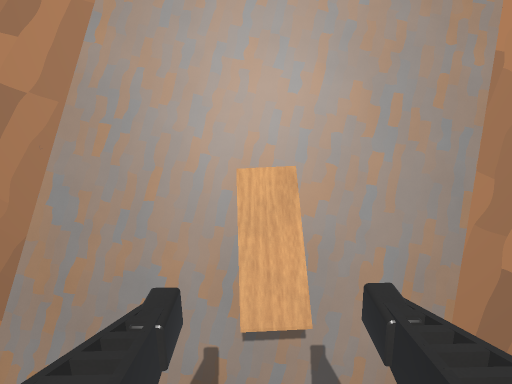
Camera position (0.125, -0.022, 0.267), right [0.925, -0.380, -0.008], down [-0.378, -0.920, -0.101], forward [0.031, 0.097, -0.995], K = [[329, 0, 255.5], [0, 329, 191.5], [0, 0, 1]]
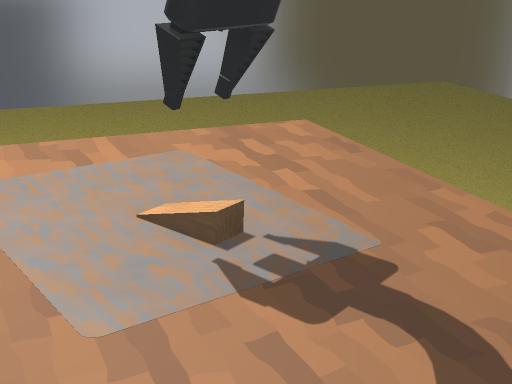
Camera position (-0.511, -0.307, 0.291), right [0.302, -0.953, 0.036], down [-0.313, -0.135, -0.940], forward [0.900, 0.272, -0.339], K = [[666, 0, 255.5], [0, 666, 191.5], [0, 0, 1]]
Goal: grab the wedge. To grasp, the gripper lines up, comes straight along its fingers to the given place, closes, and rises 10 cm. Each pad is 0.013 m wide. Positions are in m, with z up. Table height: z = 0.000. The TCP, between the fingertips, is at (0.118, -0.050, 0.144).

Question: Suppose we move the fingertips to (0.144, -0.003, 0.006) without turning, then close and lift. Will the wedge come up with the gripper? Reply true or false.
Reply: true
